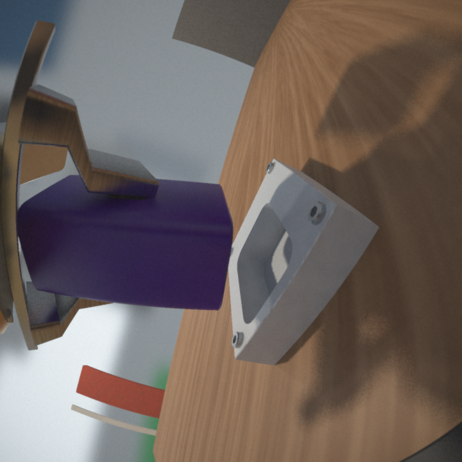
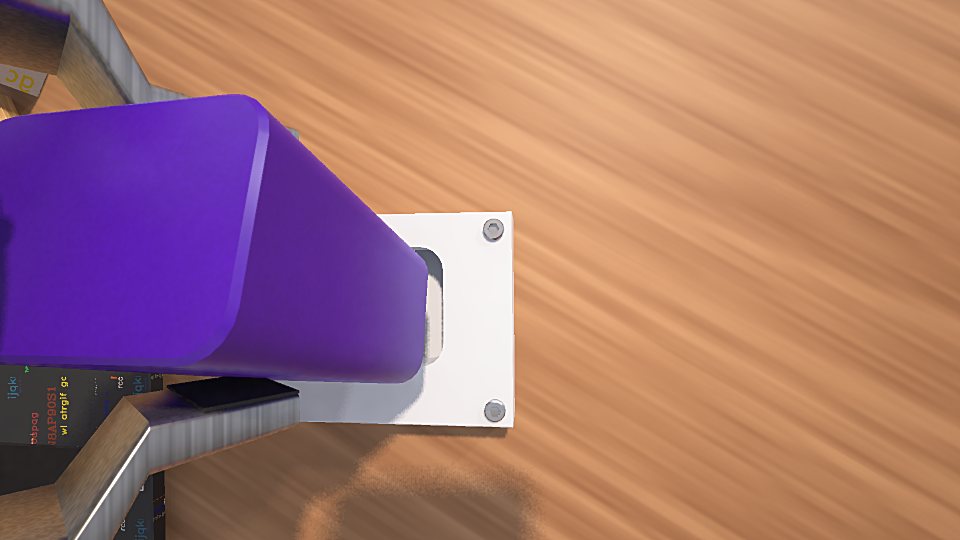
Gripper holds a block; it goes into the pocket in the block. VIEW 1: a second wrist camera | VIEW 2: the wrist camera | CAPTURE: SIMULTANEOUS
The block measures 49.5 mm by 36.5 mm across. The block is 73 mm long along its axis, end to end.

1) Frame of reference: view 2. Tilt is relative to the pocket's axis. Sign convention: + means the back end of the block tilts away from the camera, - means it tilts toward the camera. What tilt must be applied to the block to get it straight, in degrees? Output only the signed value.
-2

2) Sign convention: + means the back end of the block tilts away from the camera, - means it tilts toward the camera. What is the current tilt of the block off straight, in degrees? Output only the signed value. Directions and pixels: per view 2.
+2

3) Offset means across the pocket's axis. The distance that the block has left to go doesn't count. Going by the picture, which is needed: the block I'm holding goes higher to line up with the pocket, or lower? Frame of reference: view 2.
higher

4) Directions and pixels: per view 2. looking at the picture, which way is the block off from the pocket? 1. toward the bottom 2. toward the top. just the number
1

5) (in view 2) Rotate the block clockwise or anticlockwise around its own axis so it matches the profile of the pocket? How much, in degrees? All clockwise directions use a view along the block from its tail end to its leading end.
0°

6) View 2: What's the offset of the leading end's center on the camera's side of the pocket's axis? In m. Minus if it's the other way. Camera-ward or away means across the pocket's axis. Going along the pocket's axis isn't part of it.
0.000

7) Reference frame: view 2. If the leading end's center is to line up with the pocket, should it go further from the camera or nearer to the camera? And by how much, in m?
0.000 m

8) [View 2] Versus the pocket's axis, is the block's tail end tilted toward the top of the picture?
Yes

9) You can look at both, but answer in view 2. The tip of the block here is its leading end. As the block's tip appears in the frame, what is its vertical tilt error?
Tip tilted down

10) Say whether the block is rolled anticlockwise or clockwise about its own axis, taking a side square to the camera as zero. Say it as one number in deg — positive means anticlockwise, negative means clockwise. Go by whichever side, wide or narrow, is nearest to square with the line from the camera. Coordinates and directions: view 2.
18
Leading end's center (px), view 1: [220, 241]
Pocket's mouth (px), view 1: [258, 257]
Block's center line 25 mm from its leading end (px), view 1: [157, 236]
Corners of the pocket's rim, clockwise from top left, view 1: [266, 198], [297, 250], [244, 332], [235, 260]
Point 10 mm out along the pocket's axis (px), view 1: [236, 249]
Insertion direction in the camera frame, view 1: [0.92, 0.33, 0.22]
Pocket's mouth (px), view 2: [365, 306]
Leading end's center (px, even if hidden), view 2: [342, 315]
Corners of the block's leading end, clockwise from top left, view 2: [275, 259], [427, 255], [419, 381], [257, 376]
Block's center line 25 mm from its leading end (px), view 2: [291, 297]
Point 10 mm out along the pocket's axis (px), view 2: [353, 309]
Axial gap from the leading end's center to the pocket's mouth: 0.018 m
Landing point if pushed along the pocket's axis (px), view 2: [364, 310]
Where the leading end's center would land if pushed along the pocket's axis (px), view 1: [259, 254]

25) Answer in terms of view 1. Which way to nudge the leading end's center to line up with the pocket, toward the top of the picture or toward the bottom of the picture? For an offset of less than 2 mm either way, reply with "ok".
ok
